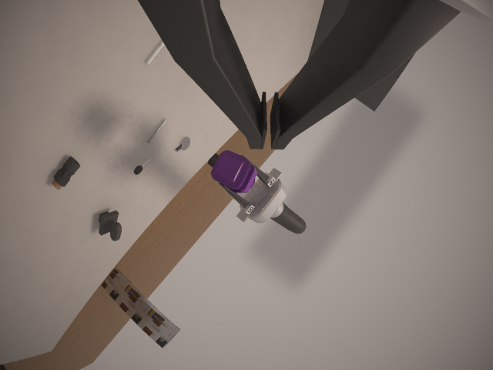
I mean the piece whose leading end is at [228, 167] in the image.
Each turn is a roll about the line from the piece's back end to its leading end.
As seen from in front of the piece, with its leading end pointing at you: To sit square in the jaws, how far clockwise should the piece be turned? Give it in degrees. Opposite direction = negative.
12

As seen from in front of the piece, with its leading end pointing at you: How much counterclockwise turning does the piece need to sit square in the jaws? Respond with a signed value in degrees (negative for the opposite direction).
-12
